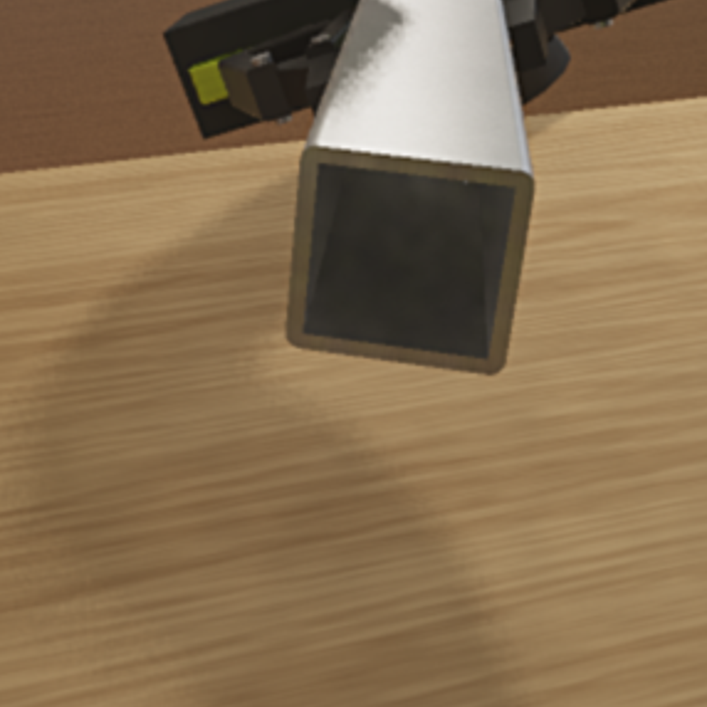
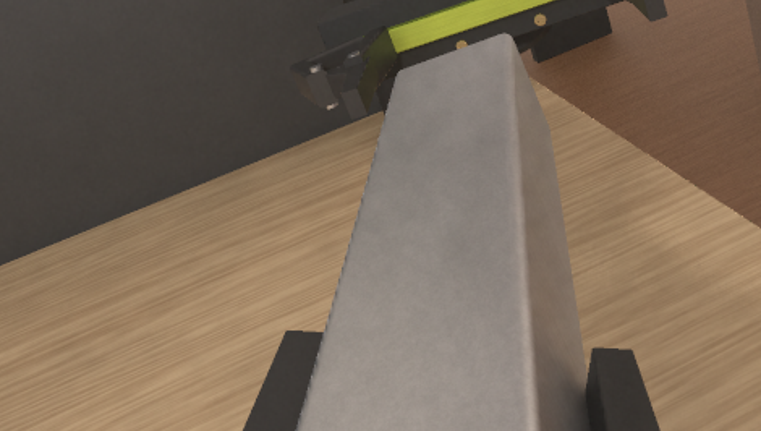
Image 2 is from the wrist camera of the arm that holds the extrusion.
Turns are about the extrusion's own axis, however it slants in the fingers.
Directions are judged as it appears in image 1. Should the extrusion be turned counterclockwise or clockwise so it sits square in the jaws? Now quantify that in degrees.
Counterclockwise, 24 degrees
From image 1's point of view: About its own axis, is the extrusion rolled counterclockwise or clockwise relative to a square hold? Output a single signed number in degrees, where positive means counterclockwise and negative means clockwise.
-24
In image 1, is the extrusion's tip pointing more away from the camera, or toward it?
Toward
